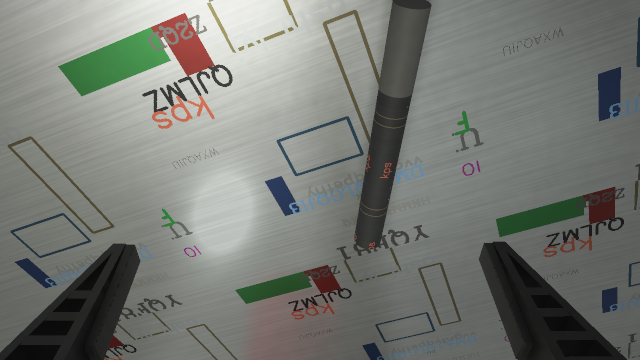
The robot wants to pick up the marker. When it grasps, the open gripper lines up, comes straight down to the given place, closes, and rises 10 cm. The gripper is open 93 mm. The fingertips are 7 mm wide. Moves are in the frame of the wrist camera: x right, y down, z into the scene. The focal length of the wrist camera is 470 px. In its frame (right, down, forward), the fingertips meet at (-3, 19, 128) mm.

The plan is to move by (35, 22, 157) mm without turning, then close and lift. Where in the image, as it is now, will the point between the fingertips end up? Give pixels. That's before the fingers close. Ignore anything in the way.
(372, 249)

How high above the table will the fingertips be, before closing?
10 mm

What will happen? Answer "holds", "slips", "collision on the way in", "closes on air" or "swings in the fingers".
closes on air

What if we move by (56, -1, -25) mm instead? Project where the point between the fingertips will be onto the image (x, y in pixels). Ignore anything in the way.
(561, 265)

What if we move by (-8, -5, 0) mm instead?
(282, 231)
